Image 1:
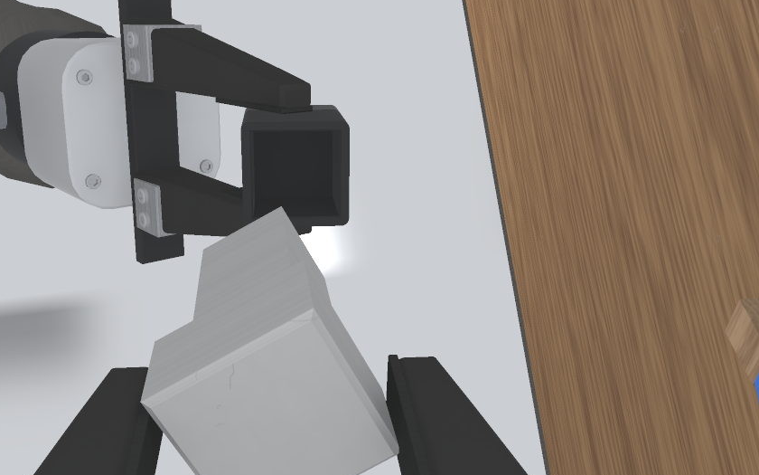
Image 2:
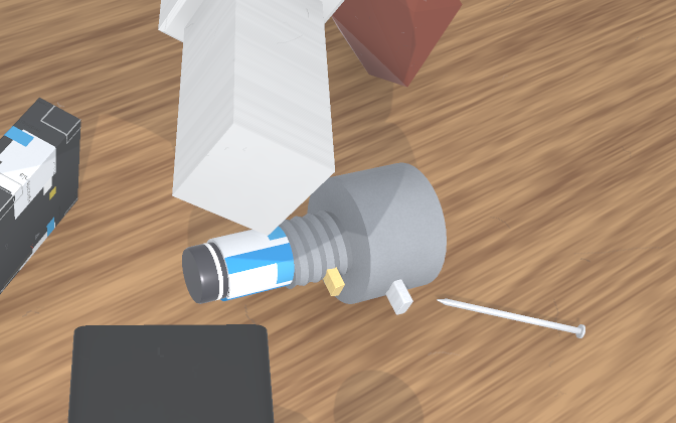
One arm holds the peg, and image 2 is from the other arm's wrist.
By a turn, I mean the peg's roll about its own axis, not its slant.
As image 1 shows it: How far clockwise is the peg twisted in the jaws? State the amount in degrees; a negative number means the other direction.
-29
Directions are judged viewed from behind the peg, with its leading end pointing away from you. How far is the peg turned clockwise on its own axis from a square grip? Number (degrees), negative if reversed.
-29
